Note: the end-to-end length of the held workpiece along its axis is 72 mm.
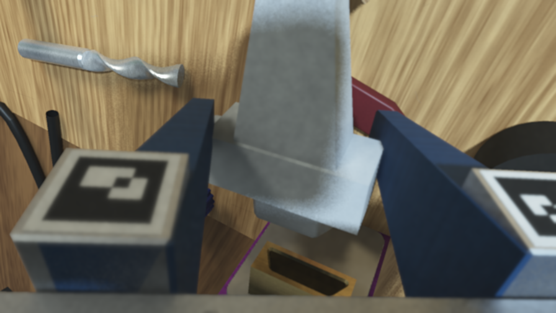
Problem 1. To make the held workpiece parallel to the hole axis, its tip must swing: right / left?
Left

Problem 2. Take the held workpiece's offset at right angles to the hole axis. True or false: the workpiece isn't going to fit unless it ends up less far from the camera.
True

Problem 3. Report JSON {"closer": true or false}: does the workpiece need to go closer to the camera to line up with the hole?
{"closer": true}

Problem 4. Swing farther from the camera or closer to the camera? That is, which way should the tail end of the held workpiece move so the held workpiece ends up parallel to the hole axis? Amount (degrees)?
4° farther

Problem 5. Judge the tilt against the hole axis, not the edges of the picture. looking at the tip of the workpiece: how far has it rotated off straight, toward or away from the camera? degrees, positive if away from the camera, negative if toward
+4°
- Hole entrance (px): (303, 272)
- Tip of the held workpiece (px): (288, 220)
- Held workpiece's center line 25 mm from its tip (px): (292, 158)
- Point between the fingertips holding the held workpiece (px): (294, 120)
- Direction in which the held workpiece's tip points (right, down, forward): [-0.02, 0.76, 0.64]
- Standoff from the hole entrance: 20.3 mm
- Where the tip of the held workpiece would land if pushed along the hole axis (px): (281, 261)
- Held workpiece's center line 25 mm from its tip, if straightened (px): (299, 155)
